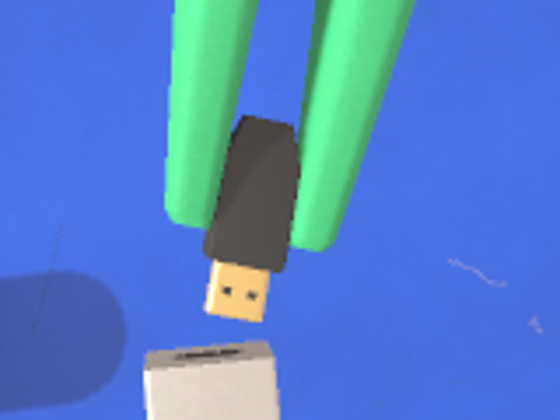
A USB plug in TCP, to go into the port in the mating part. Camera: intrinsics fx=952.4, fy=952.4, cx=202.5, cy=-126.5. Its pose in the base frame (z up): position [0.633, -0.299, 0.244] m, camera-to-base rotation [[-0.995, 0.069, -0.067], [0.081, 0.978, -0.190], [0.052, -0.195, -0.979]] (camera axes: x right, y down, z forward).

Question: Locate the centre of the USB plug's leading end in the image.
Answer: (232, 316)
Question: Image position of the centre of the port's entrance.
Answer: (207, 354)
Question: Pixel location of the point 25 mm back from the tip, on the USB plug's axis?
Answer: (265, 134)
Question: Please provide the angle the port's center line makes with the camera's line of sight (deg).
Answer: 78.7 degrees
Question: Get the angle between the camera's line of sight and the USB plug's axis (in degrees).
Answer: 81.3 degrees
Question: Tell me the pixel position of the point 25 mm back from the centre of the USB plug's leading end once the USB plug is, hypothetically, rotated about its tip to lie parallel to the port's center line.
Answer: (217, 131)
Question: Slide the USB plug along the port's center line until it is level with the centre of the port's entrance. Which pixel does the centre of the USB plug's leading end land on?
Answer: (235, 349)
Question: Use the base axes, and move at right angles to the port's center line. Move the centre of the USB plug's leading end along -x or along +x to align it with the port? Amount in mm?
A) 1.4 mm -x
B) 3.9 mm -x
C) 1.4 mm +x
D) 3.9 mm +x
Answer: D
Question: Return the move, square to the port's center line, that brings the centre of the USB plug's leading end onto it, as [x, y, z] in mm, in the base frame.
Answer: [3.9, -0.1, 1.5]
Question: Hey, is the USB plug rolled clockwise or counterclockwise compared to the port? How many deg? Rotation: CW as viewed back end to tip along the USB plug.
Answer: Hard to tell from this view: somewhere between 14.0 degrees clockwise and 14.0 degrees counterclockwise. I'd look again from closer, or from another side.
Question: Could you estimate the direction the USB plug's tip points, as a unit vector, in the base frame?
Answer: [0.28, 0.96, 0.07]
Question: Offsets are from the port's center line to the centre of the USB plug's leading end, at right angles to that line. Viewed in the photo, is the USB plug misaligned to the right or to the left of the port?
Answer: Right
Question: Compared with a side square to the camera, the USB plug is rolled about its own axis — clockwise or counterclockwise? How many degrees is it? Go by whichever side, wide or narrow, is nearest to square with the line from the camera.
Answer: Can't tell exactly from this view: somewhere between 10.0 degrees counterclockwise and 37.0 degrees counterclockwise. I'd look again from closer, or from another side.
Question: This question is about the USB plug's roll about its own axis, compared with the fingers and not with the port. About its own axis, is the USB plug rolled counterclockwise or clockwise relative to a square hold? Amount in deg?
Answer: Unclear from this view: somewhere between 7.0 degrees clockwise and 20.0 degrees counterclockwise. I'd look again from closer, or from another side.
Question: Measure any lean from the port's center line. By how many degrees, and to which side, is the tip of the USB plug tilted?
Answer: 16.2° to the left
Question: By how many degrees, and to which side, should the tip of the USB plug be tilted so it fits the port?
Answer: 16.2° to the right
